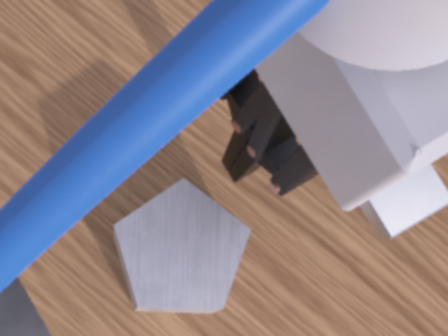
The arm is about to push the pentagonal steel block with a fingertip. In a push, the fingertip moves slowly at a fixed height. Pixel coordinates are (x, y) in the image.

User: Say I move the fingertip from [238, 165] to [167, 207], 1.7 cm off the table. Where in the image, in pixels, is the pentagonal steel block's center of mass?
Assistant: [178, 255]

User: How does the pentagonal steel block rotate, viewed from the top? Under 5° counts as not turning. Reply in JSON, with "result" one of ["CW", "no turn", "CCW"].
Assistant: {"result": "CCW"}
